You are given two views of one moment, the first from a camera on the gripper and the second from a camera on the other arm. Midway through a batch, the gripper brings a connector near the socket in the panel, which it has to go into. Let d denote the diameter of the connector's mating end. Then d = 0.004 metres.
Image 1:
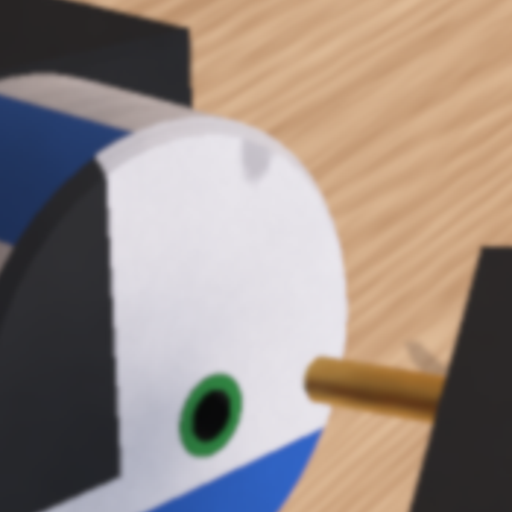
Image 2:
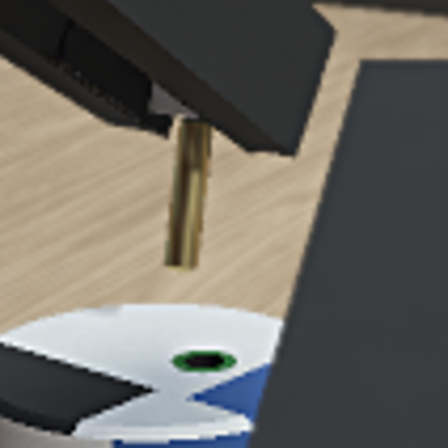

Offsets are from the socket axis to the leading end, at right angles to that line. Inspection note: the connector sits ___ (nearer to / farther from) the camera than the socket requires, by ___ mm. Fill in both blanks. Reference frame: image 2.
Farther from, 5.2 mm
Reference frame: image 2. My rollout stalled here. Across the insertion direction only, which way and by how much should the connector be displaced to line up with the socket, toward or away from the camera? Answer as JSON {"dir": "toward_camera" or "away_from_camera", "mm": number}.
{"dir": "toward_camera", "mm": 5.2}
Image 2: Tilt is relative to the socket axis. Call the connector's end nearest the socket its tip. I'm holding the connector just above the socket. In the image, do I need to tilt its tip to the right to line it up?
Yes
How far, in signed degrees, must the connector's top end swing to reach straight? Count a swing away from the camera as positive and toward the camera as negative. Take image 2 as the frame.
-11.1°
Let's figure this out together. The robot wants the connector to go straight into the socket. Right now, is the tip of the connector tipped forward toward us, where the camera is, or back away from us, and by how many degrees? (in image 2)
Forward toward us, 11.1 degrees.
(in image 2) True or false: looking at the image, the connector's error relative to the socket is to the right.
False
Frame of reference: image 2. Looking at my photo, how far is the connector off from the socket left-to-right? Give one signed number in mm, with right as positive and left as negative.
-2.8 mm
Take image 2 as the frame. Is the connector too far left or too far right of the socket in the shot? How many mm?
Left, 2.8 mm
